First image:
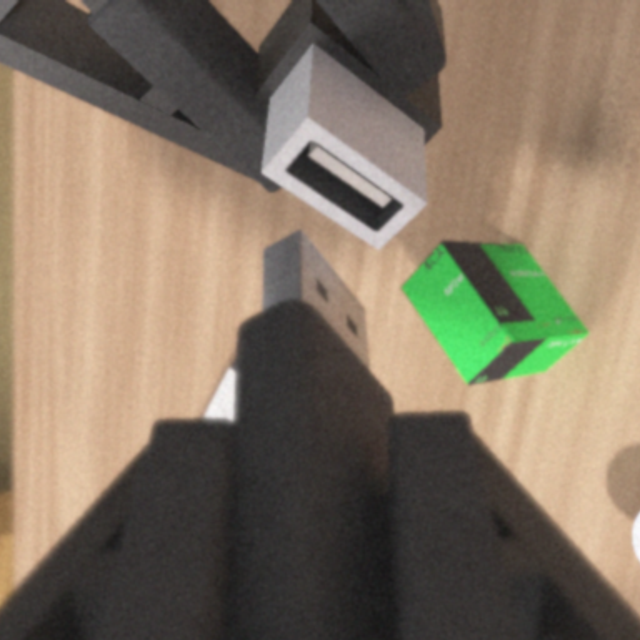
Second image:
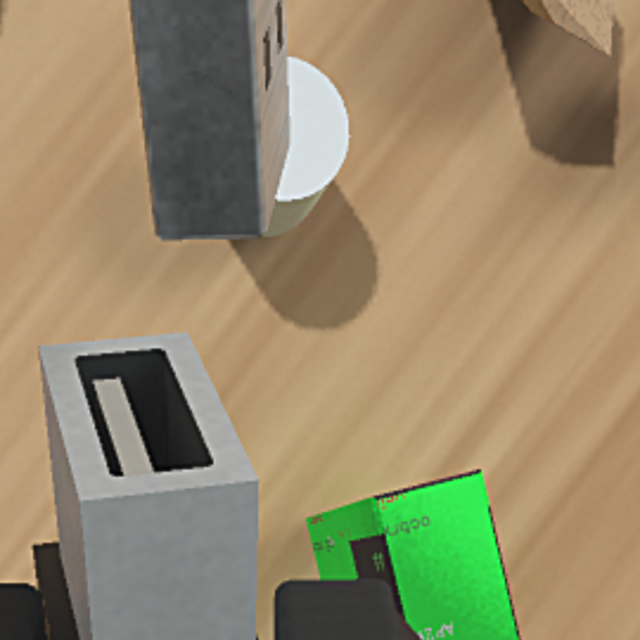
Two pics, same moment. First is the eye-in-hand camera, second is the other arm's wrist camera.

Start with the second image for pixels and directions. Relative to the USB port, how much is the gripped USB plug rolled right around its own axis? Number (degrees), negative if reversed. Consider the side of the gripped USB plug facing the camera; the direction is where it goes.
-20

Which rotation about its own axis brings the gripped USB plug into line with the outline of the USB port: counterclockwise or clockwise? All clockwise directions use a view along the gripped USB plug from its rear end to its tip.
counterclockwise

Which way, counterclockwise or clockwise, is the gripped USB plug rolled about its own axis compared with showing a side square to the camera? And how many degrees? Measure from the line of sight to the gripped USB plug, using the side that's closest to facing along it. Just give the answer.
8° clockwise

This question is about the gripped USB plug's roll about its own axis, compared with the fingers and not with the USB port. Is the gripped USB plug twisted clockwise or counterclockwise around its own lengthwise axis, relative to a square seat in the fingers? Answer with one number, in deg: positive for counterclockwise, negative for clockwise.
31

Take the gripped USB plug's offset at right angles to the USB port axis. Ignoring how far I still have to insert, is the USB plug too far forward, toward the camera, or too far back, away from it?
It's too far back.
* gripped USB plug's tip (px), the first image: (316, 279)
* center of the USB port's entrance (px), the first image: (345, 188)
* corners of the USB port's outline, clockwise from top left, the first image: (311, 138), (405, 205), (376, 233), (283, 170)
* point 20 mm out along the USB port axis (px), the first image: (341, 329)
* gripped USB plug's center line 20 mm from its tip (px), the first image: (321, 433)
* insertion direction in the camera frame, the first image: [0.01, -0.83, 0.55]
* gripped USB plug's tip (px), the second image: (228, 190)
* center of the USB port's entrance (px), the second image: (139, 407)
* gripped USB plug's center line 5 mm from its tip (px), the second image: (219, 62)
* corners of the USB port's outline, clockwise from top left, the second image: (72, 356), (163, 347), (215, 466), (110, 478)
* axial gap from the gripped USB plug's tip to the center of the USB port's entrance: 9.8 mm
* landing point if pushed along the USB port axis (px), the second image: (227, 399)
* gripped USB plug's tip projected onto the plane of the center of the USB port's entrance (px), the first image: (319, 214)

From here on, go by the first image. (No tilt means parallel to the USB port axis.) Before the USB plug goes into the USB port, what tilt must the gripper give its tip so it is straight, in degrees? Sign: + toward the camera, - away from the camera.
+2°
